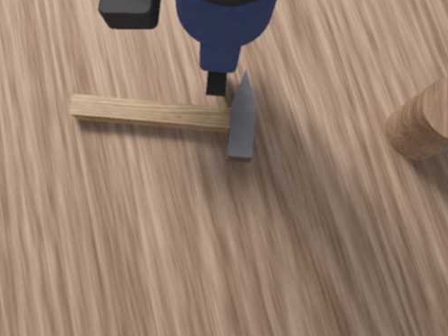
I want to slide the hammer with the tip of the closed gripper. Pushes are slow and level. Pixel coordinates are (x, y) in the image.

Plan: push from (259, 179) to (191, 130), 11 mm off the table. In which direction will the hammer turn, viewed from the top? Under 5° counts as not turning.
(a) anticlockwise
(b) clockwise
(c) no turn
b
